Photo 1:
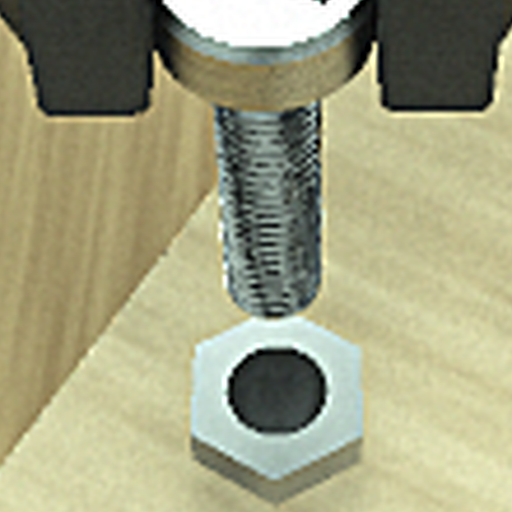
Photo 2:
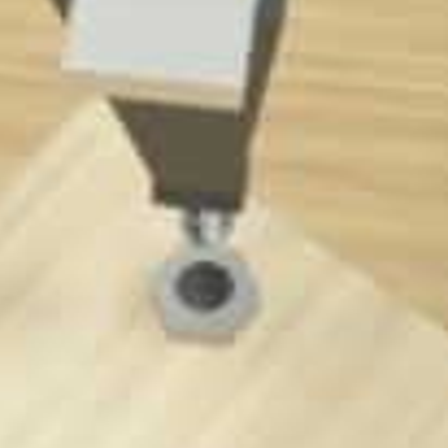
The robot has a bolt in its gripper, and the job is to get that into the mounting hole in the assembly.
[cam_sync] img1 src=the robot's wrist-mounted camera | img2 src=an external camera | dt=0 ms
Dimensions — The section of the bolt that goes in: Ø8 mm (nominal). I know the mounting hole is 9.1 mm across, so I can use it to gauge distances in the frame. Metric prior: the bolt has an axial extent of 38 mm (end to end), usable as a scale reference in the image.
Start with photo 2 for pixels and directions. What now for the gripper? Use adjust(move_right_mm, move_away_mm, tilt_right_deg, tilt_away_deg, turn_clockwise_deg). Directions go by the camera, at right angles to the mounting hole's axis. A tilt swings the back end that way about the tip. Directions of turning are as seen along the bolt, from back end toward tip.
adjust(-0.3, 0.1, 0, 0, 0)
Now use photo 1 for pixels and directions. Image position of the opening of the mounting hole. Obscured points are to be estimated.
[277, 390]
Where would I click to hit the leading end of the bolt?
[273, 281]
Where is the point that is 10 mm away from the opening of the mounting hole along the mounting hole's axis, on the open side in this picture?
[275, 333]
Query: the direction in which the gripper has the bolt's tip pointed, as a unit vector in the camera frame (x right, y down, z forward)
[0.01, 0.63, 0.78]
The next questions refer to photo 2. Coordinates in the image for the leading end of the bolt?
[205, 227]
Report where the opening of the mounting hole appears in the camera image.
[204, 286]
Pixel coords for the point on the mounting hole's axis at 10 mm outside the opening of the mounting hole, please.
[204, 253]
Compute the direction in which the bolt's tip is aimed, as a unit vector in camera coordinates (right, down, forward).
[-0.12, 0.52, 0.85]
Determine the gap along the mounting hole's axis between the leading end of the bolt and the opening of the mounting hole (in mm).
17.9 mm
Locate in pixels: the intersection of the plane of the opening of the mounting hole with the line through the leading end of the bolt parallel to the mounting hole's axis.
[206, 286]
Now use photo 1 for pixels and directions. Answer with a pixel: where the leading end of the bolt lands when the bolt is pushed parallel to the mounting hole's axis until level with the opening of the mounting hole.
[277, 386]
